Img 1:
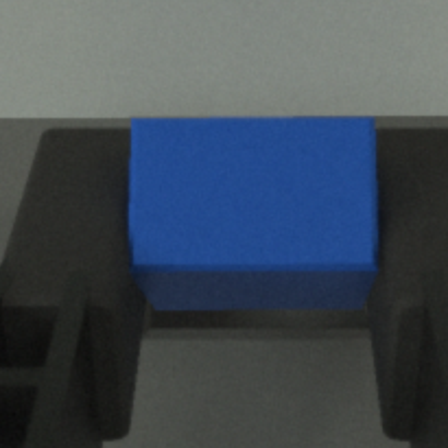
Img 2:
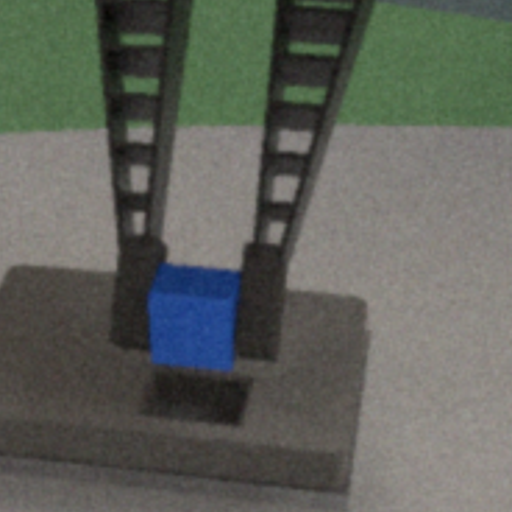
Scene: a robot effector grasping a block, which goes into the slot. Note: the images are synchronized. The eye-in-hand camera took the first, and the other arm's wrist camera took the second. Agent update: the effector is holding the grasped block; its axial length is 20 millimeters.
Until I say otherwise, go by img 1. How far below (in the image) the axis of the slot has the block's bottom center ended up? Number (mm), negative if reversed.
2
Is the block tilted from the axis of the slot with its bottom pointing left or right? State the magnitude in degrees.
0°
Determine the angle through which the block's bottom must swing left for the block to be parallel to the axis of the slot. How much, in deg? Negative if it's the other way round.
0
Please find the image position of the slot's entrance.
[260, 250]
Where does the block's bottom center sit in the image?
[258, 245]
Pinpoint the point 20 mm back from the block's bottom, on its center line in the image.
[252, 192]
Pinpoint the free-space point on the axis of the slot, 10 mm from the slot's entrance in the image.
[258, 228]
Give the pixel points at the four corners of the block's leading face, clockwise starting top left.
[163, 188], [354, 187], [356, 305], [161, 305]
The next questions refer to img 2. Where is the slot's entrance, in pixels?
[196, 395]
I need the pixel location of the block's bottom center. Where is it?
[196, 351]
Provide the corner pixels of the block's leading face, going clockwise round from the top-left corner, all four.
[163, 333], [238, 340], [230, 371], [154, 363]
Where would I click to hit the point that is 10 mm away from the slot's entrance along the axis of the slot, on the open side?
[195, 362]
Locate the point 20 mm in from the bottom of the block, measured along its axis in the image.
[195, 282]
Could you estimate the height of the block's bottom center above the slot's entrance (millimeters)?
12 mm
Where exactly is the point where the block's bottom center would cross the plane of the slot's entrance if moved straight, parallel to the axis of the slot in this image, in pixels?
[197, 389]
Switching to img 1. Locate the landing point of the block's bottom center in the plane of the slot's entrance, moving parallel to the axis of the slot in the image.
[261, 268]
